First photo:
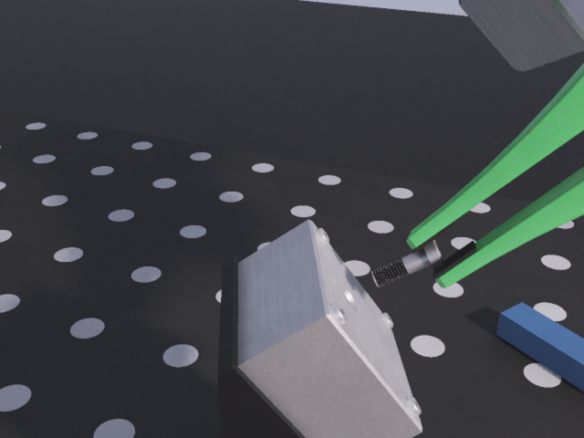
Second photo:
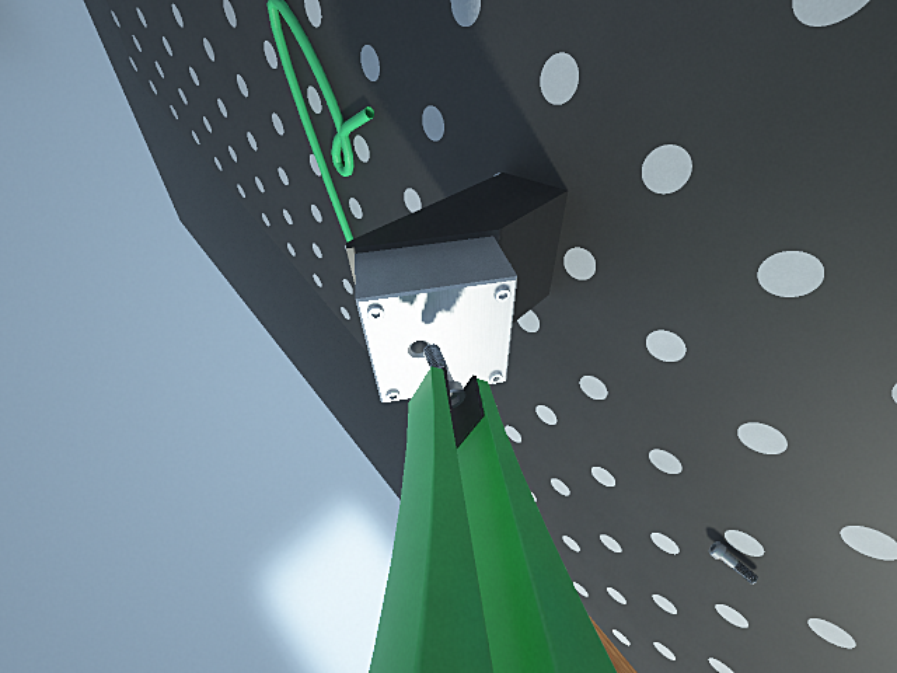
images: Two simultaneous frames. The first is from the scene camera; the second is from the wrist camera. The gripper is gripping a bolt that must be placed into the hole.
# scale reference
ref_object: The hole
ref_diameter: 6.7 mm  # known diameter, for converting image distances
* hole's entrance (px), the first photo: [349, 299]
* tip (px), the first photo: [374, 279]
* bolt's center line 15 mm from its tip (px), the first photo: [417, 261]
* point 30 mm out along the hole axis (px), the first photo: [432, 251]
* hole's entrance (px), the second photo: [419, 349]
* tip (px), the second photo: [431, 349]
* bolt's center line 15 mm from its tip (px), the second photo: [444, 381]
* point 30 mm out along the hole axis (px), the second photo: [433, 414]
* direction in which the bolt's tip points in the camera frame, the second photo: [-0.31, -0.66, 0.69]
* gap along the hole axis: 8.7 mm
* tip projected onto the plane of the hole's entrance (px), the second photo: [427, 333]
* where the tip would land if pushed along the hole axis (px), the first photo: [352, 292]

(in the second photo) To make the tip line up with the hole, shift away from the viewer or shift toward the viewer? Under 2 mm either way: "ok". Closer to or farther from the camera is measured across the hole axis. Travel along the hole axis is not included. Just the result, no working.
away

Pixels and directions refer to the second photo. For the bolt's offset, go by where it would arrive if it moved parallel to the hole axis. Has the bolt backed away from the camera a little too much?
No

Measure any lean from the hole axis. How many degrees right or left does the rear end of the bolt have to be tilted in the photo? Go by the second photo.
7° left.

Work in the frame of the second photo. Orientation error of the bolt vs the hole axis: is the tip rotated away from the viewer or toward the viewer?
toward

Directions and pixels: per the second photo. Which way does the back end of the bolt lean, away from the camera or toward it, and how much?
Away from the camera, 2 degrees.

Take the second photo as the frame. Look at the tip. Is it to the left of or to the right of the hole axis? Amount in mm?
4.0 mm right

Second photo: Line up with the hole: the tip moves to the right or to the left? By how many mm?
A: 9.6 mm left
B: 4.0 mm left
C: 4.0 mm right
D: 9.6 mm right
B

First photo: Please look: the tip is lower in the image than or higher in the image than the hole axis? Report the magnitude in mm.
1.4 mm higher

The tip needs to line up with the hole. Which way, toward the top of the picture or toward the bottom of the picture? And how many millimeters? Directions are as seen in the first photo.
1.4 mm down

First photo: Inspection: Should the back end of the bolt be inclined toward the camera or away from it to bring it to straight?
The back end should be inclined 2° toward the camera.

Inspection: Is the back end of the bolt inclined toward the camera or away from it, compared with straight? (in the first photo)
The back end is inclined 2° away from the camera.
